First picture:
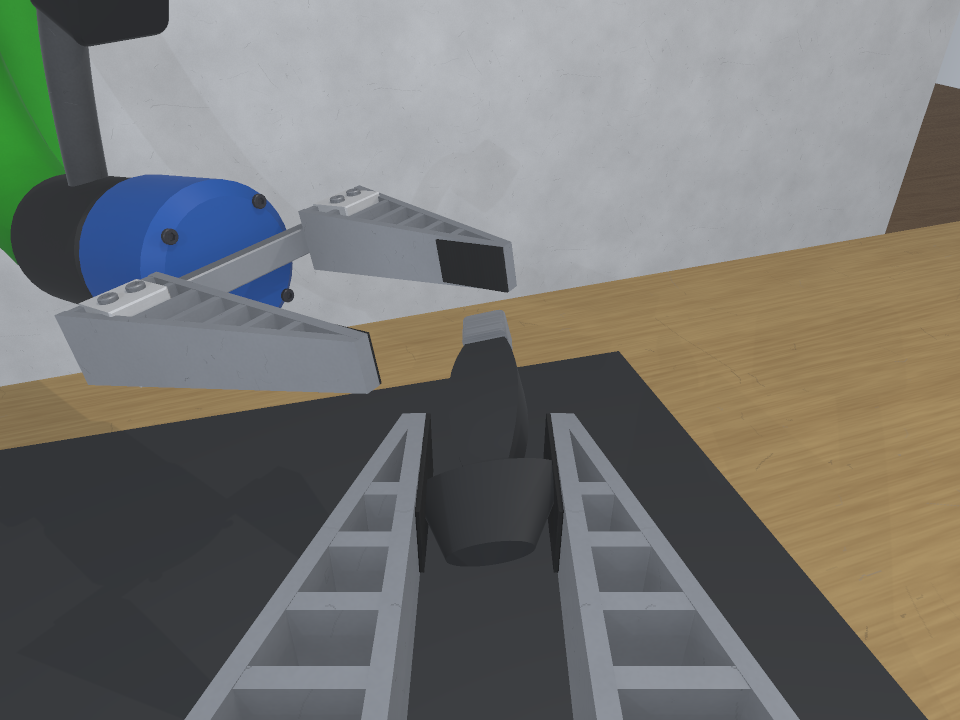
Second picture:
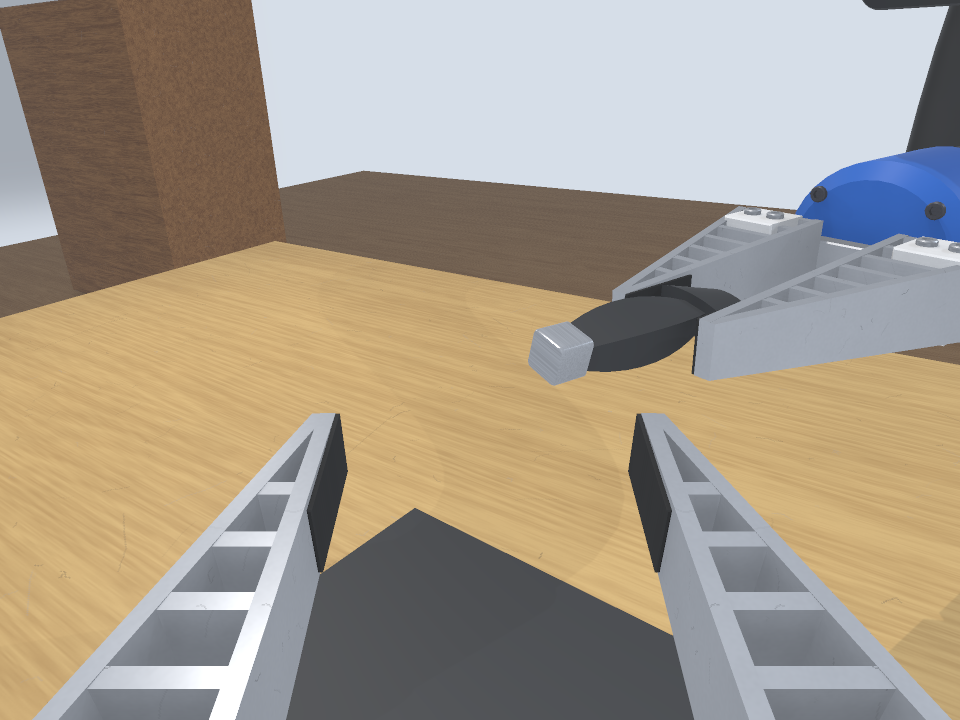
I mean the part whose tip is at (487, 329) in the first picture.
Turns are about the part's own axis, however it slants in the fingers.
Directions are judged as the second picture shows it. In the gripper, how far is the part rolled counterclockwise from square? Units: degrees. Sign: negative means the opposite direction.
-14
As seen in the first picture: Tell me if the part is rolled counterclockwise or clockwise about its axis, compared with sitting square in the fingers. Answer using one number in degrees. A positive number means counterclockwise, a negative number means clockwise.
14
